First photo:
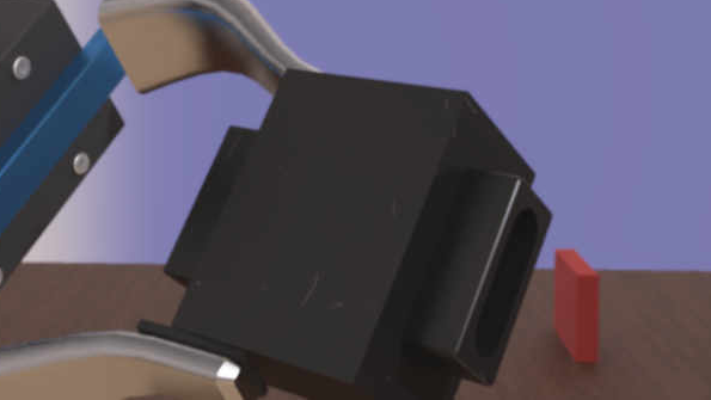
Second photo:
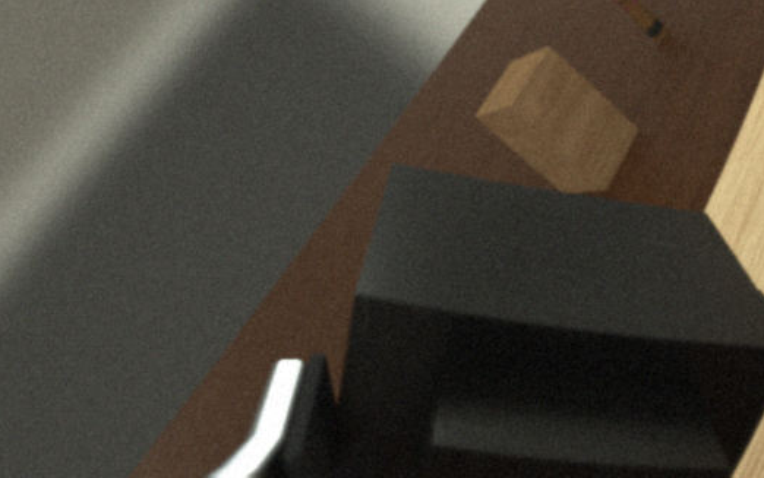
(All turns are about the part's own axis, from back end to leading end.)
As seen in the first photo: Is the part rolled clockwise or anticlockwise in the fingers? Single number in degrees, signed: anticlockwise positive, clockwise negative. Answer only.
17
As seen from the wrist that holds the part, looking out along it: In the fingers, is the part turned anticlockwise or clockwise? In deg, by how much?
17 deg clockwise
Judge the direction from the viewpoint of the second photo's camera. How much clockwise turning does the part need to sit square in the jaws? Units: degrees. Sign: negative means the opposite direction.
-17
